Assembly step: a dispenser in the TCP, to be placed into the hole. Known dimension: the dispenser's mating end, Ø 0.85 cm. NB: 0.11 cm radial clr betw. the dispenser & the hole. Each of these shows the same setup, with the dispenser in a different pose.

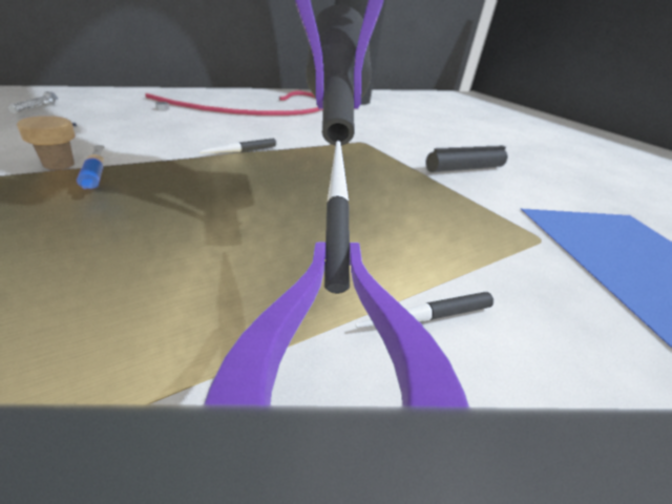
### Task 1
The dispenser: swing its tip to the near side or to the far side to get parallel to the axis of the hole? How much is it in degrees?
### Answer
0°
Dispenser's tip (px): [338, 142]
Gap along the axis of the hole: 0.0078 m

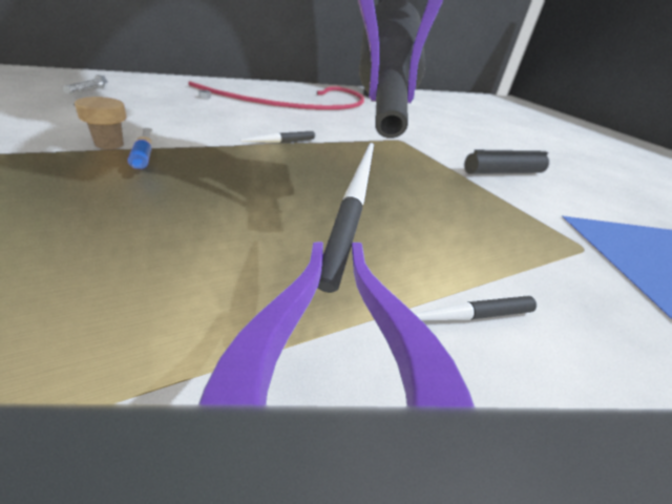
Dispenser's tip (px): [371, 144]
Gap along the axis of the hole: 0.0134 m
